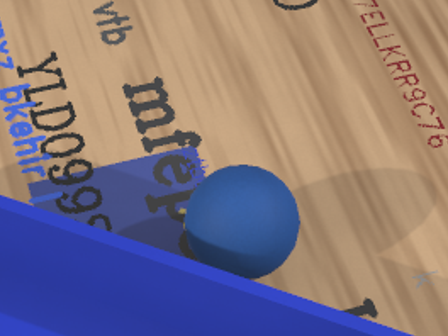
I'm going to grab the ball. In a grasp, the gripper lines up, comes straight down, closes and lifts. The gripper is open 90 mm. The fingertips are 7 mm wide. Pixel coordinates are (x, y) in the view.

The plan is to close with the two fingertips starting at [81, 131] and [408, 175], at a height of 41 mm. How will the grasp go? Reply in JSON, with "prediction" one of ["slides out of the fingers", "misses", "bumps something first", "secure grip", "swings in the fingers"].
{"prediction": "misses"}
